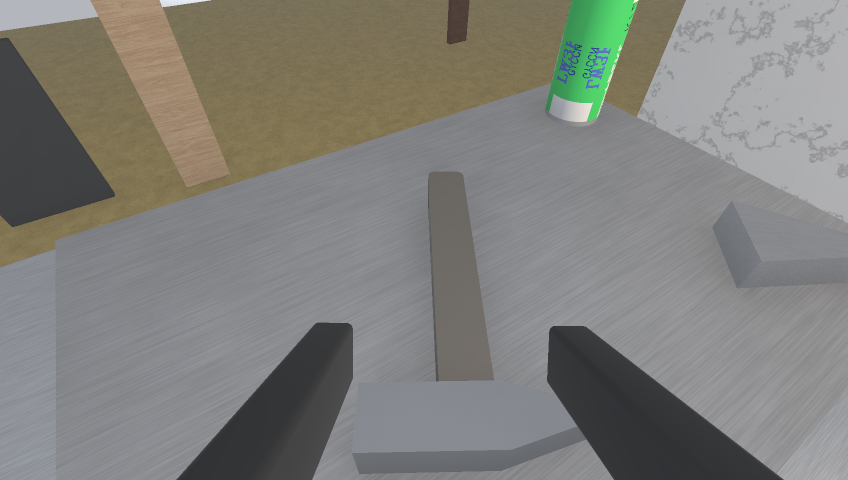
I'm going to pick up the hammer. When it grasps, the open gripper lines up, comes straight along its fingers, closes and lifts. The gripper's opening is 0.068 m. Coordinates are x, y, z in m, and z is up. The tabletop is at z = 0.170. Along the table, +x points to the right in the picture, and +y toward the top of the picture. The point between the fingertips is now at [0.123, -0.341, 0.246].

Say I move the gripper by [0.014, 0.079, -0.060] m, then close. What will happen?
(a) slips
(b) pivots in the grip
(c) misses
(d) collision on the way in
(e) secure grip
b

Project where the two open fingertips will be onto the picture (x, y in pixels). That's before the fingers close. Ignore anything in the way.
[405, 282] and [519, 283]
